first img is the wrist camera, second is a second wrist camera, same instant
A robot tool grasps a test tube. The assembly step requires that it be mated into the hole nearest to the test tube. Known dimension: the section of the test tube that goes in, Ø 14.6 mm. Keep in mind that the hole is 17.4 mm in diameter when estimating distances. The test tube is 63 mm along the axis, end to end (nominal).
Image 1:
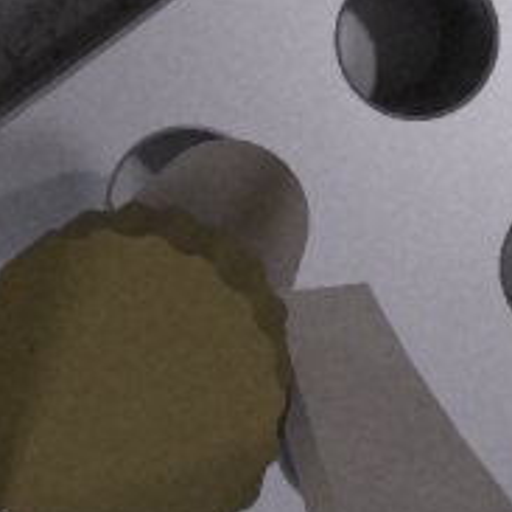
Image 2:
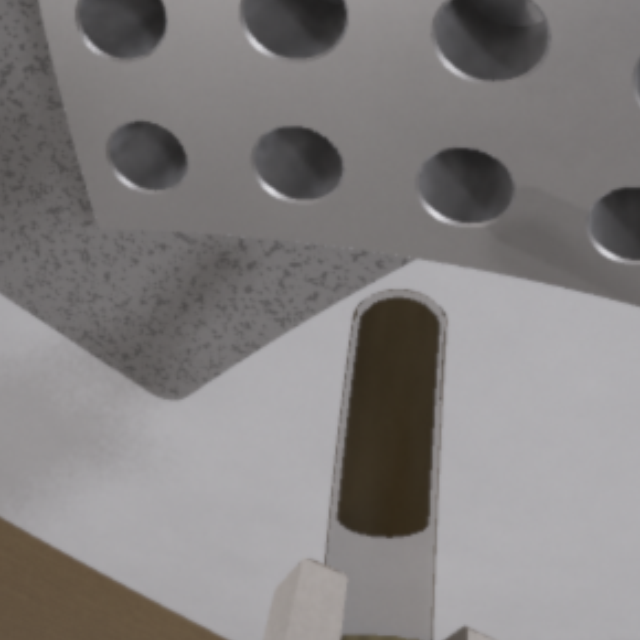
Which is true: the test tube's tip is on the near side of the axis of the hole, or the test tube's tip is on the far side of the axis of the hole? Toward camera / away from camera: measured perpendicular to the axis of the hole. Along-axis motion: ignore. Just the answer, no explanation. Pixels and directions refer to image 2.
far side

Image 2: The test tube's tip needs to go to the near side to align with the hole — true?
yes

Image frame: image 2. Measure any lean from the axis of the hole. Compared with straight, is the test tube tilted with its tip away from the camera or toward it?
It's tilted with its tip toward the camera.

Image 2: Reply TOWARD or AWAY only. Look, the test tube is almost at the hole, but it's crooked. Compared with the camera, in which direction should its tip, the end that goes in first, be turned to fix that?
AWAY

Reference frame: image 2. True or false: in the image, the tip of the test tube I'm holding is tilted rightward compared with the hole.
False

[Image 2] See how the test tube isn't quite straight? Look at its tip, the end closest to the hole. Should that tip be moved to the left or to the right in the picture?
Right

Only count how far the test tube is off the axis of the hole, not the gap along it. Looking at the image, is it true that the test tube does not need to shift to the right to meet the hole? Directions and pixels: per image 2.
No

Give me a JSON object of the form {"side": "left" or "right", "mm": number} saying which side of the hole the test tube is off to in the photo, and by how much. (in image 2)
{"side": "left", "mm": 3}
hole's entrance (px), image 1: [188, 208]
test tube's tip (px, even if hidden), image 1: [229, 218]
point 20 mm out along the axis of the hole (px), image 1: [200, 236]
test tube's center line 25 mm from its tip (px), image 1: [196, 269]
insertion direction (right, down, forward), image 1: [-0.05, -0.06, 1.00]
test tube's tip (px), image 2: [400, 316]
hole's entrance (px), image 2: [465, 188]
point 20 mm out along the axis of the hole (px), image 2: [443, 253]
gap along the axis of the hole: 34 mm
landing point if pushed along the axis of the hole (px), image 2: [444, 193]
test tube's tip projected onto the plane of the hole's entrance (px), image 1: [203, 173]
